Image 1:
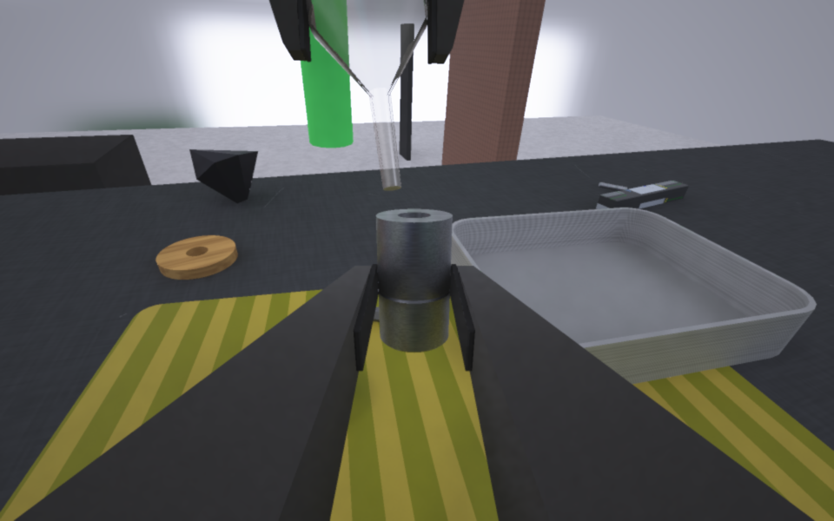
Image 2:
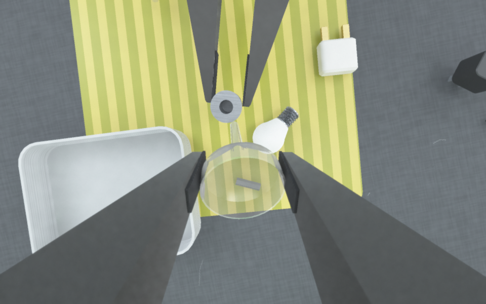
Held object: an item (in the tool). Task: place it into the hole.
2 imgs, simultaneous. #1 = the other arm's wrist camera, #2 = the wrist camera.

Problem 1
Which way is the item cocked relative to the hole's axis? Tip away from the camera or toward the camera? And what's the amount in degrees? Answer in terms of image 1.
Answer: Toward, 19°
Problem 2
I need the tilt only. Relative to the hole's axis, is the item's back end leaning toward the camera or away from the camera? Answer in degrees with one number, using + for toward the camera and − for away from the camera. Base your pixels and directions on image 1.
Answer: -19
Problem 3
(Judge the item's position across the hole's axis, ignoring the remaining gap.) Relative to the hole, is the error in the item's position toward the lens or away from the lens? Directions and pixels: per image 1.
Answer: Away from the lens
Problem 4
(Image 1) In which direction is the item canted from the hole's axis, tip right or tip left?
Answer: Right
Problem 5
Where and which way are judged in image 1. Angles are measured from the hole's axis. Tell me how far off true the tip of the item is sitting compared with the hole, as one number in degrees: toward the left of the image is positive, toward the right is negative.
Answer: -7°
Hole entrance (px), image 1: (414, 215)
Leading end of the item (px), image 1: (392, 188)
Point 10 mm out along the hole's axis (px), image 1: (414, 177)
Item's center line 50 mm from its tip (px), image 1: (370, 24)
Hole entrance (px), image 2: (226, 107)
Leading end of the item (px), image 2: (234, 125)
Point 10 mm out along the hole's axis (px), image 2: (225, 107)
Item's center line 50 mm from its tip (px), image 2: (241, 174)
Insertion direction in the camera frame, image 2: [0.00, -0.27, 0.96]
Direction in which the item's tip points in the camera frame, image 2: [-0.09, -0.58, 0.81]
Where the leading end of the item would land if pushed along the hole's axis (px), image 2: (234, 124)
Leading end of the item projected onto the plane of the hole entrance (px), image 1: (392, 208)
